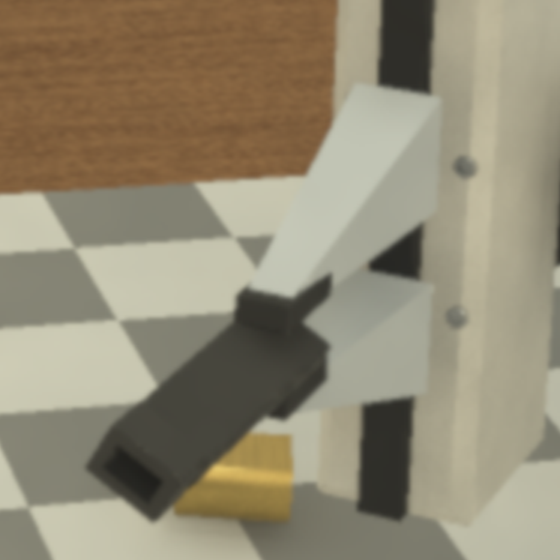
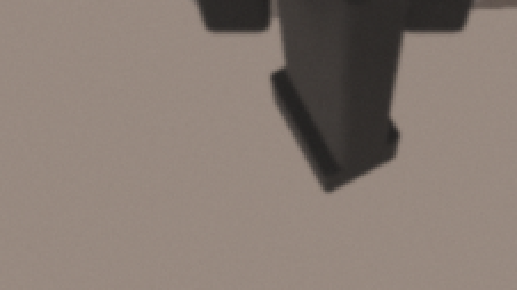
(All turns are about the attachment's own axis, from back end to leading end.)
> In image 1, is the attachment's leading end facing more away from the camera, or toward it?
toward
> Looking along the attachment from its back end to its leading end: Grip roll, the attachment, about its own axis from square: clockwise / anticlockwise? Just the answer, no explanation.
anticlockwise
